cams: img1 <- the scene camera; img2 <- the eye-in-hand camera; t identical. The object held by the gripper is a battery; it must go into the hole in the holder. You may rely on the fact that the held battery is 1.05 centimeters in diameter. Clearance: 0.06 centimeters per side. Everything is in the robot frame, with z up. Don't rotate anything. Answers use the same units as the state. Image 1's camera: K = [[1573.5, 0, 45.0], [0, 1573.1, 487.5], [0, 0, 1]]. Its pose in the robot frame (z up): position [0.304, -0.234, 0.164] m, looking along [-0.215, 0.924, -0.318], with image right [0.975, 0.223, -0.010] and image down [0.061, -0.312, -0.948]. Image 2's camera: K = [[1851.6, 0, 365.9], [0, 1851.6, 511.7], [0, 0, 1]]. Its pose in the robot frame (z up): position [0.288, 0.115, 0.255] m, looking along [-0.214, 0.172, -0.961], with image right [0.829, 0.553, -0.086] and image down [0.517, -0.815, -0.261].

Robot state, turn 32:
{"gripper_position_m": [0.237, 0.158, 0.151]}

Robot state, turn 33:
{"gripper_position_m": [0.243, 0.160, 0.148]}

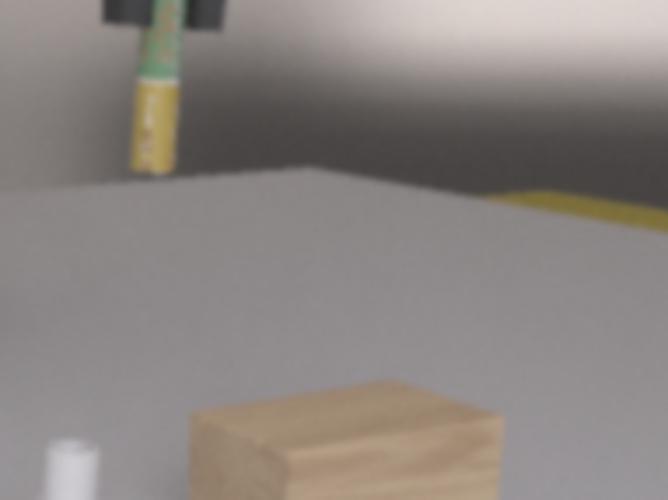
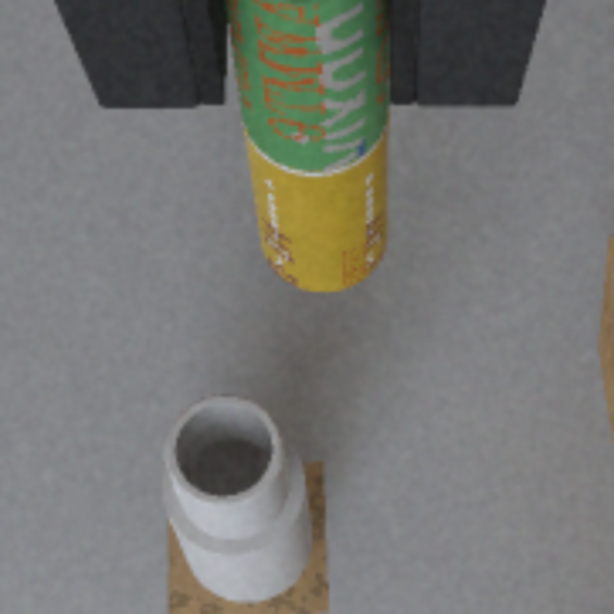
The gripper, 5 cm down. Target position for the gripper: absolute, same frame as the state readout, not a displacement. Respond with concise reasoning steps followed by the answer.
Now at [0.243, 0.160, 0.148]
Move by [0.000, 0.000, -0.050]
x: 0.243 + 0.000 = 0.243
y: 0.160 + 0.000 = 0.160
z: 0.148 - 0.050 = 0.098
Final answer: [0.243, 0.160, 0.098]
